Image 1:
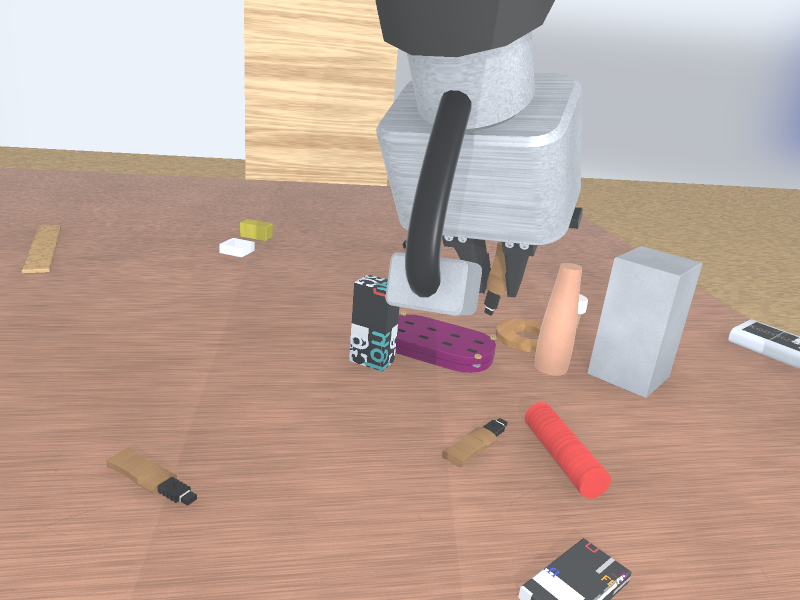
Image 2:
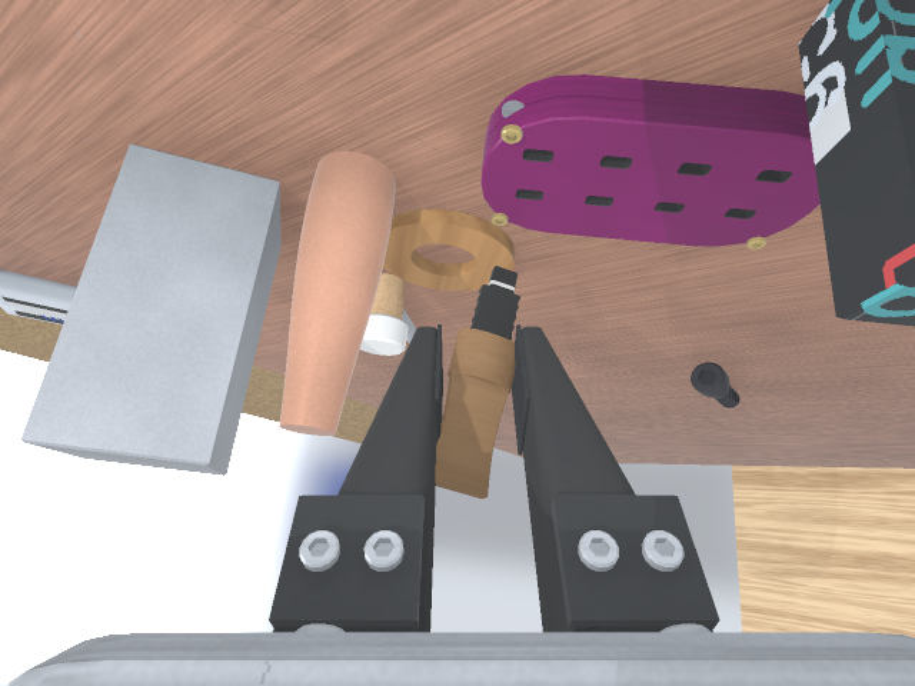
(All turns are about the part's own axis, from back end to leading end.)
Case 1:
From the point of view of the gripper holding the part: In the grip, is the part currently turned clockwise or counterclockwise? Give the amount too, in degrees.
clockwise, 14°
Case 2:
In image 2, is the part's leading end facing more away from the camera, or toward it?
away
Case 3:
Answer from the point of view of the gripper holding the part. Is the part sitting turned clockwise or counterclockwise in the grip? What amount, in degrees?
clockwise, 14°
